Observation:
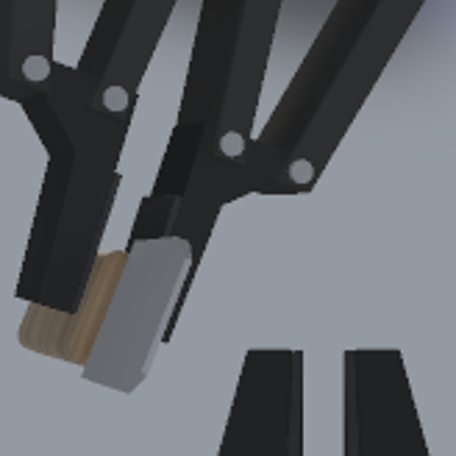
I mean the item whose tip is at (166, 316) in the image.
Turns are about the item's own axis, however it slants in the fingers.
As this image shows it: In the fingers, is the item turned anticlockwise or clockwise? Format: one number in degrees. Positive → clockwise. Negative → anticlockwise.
4
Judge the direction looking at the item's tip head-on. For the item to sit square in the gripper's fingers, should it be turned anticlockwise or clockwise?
Anticlockwise
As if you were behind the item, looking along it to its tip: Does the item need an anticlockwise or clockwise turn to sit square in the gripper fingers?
Clockwise
